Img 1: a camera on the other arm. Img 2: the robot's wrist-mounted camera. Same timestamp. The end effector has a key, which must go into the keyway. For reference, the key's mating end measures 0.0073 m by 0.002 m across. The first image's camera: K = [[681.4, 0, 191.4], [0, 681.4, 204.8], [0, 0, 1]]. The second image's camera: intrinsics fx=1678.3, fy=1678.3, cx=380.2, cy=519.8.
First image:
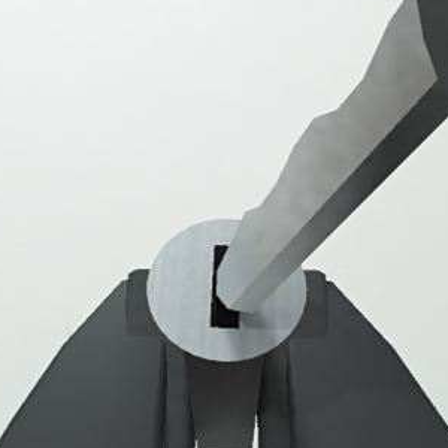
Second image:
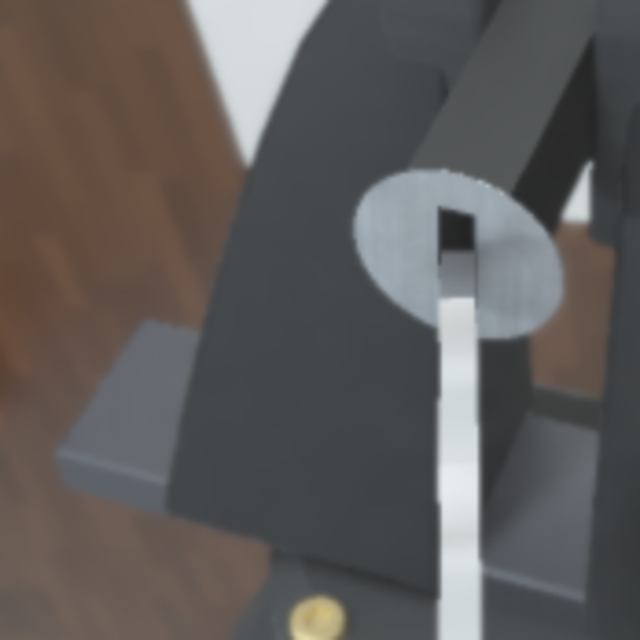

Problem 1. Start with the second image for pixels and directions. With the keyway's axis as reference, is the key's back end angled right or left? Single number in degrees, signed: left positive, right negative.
-19.6
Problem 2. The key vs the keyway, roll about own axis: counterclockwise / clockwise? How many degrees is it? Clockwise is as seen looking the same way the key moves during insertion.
0.0 degrees
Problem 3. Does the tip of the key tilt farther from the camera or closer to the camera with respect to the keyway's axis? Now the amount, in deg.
farther, 6.8 degrees
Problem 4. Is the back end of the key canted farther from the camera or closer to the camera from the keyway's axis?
closer
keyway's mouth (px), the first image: [226, 285]
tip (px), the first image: [228, 284]
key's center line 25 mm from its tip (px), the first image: [393, 90]
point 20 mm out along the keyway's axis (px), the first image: [226, 129]
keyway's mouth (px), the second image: [457, 258]
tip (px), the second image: [457, 265]
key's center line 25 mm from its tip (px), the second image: [460, 618]
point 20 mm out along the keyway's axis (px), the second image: [327, 509]
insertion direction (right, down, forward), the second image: [0.37, -0.76, 0.54]
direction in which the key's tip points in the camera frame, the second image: [0.02, -0.81, 0.59]
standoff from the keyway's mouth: 0.5 mm
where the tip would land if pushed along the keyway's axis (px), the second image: [459, 260]
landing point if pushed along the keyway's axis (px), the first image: [228, 287]
